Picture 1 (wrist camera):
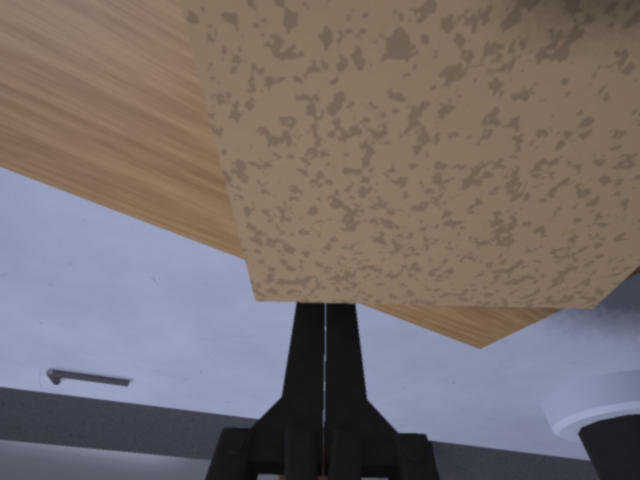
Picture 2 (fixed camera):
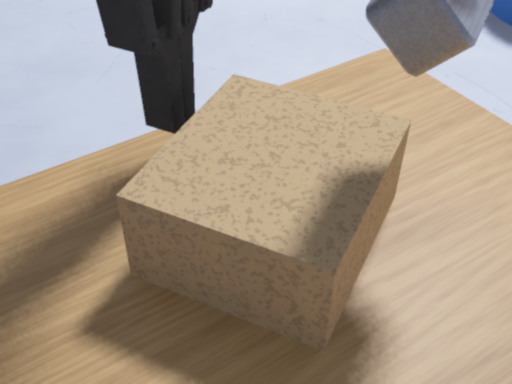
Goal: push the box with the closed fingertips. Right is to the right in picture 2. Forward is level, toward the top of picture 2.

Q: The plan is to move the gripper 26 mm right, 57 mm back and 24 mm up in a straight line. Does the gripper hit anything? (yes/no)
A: yes
